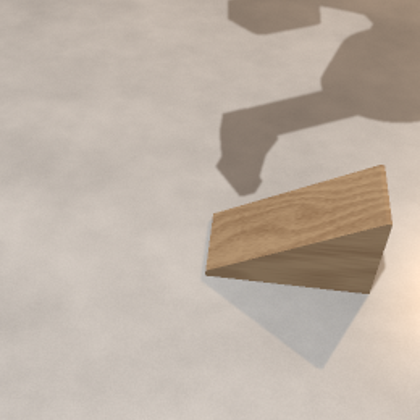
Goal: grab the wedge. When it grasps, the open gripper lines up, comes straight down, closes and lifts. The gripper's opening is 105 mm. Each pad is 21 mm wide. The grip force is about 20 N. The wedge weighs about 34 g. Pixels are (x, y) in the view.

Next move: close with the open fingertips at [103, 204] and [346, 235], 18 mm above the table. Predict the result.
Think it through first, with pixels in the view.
Way in: a finger hits the wedge at [374, 185].
Answer: A finger hits the wedge on the way in.
